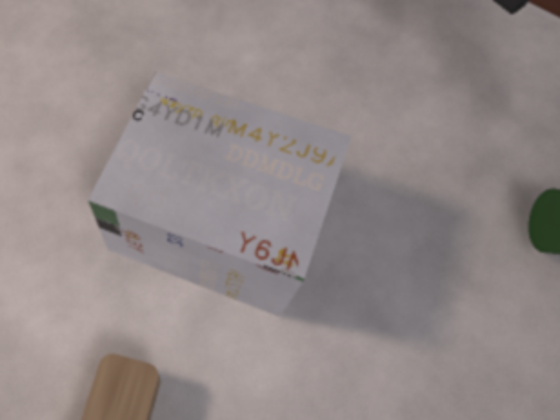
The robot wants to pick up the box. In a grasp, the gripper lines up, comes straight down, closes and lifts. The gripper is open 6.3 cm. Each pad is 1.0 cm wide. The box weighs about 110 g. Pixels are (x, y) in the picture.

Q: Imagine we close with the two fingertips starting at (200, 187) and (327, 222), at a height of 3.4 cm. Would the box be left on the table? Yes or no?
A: Yes
